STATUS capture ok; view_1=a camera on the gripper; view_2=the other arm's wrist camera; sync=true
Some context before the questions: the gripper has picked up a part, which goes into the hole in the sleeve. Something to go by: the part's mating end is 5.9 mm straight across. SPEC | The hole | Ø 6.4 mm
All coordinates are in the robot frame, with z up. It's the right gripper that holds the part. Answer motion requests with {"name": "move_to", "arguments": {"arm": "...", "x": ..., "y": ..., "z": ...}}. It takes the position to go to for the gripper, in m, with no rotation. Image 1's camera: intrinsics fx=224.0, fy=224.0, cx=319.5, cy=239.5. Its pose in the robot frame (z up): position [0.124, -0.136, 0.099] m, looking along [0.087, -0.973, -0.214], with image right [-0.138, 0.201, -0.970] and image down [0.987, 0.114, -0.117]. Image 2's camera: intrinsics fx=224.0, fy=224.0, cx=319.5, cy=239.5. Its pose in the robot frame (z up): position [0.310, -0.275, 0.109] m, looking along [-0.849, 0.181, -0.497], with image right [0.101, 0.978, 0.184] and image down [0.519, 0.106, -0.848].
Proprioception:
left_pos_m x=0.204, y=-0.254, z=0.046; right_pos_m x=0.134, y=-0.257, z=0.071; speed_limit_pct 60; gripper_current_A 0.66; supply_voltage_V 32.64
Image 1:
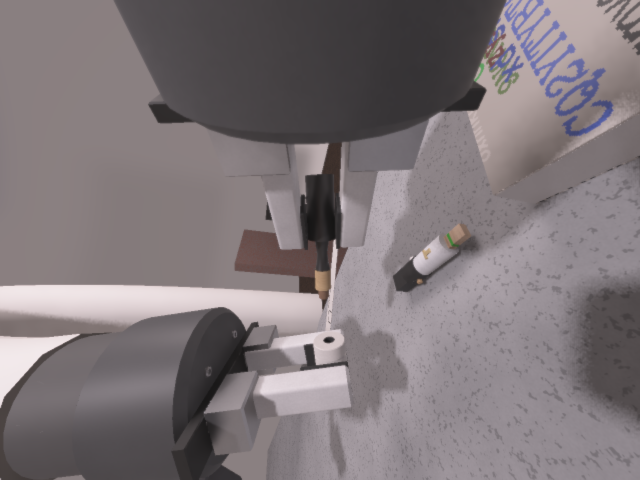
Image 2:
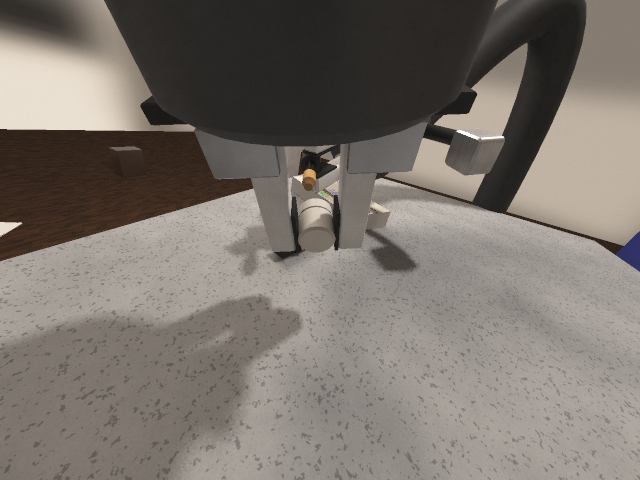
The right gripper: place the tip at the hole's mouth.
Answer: {"name": "move_to", "arguments": {"arm": "right", "x": 0.158, "y": -0.254, "z": 0.065}}
